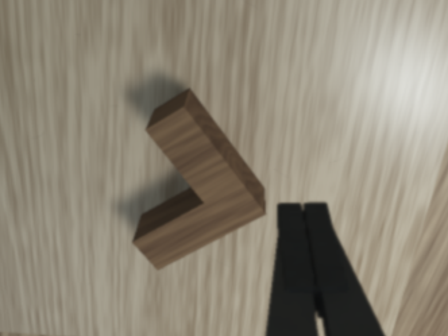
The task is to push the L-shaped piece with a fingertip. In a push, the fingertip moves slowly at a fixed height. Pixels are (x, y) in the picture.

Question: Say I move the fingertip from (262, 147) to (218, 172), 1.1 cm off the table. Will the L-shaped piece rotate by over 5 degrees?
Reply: No
